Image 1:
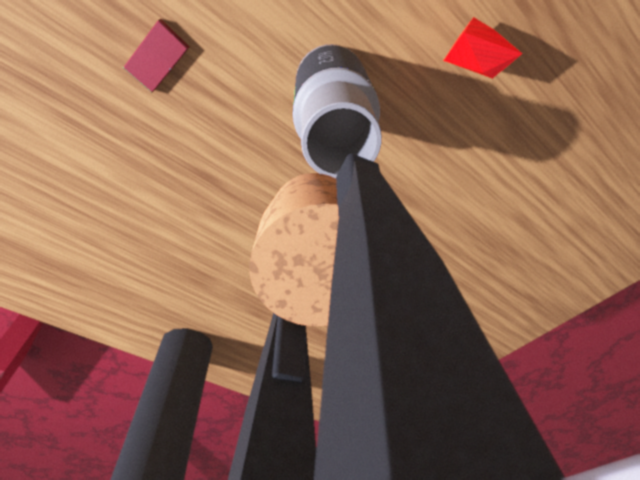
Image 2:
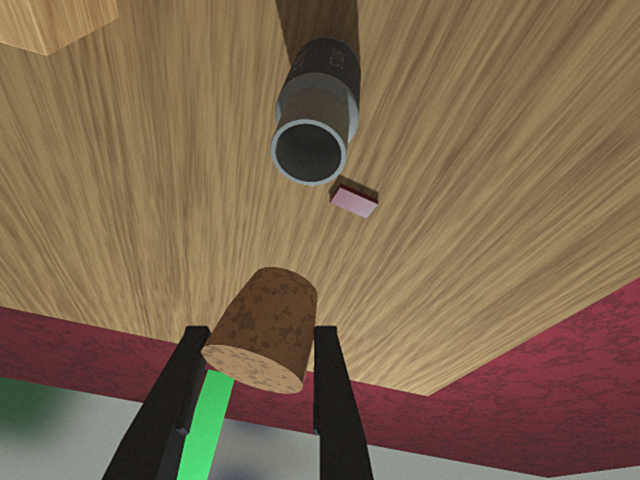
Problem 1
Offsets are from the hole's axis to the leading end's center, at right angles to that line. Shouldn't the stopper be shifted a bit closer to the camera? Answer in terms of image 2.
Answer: Yes
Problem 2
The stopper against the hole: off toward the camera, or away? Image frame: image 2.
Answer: away
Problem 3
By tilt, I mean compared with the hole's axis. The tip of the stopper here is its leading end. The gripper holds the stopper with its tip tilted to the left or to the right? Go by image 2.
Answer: The tip is tilted to the right.
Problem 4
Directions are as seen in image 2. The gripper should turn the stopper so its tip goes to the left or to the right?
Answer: So the tip goes to the left.
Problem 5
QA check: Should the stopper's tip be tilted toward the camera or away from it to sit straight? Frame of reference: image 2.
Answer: The tip should be tilted 3° away from the camera.
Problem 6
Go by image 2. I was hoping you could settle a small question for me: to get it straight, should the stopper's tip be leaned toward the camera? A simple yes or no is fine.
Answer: No
